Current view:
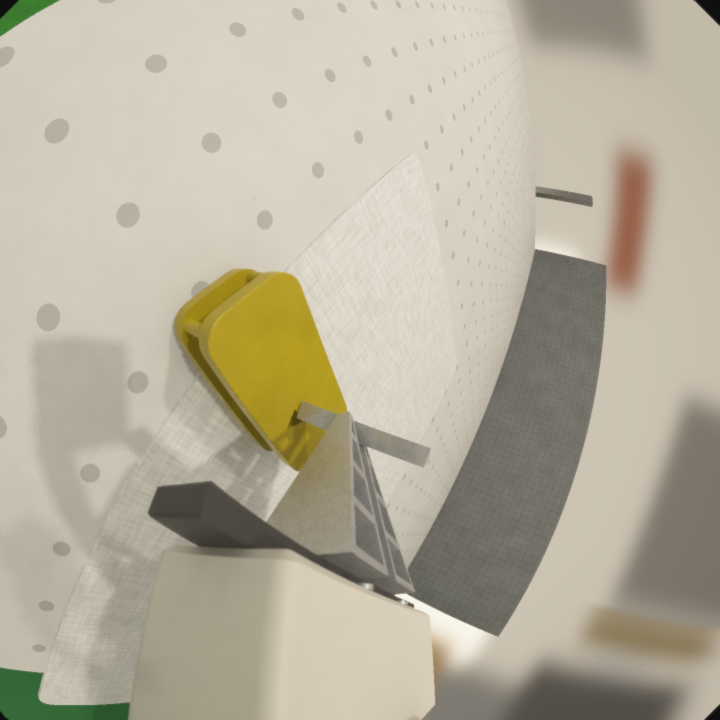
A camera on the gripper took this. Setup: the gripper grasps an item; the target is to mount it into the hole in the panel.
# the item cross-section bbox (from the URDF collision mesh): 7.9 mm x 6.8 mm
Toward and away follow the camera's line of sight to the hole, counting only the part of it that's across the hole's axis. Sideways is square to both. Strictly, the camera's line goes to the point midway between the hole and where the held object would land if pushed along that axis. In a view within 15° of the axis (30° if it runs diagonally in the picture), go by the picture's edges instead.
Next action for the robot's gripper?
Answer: Tilt the item's back end 5 degrees toward the bottom of the picture and 10 degrees to the near side, pivoting on its tip. Shift the item 5.4 mm toward the bottom of the picture. Then guide it straight in.
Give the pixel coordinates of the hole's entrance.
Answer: (294, 419)
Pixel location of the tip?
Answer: (301, 409)
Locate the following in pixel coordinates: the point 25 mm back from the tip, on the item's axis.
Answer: (352, 429)
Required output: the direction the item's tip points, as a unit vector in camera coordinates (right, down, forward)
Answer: [-0.89, -0.27, 0.37]
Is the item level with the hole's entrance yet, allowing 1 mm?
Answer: Yes
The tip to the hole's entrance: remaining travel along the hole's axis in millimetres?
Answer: 0.9 mm
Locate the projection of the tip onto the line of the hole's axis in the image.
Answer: (296, 420)
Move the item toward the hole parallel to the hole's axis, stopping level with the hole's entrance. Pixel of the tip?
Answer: (300, 409)
